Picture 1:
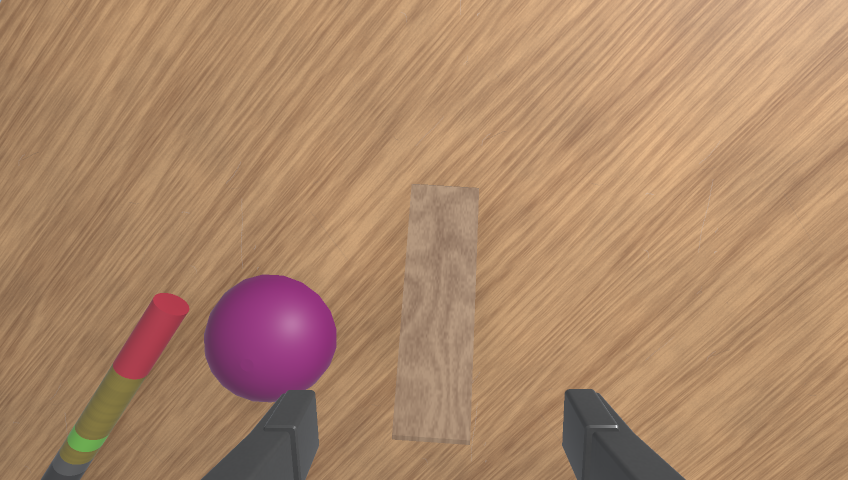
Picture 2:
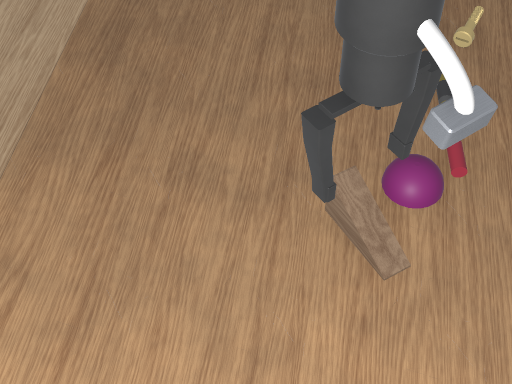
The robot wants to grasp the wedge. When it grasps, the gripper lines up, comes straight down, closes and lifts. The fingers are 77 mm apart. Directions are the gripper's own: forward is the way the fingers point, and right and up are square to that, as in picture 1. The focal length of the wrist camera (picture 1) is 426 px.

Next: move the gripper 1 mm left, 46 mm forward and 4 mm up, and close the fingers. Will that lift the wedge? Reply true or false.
true
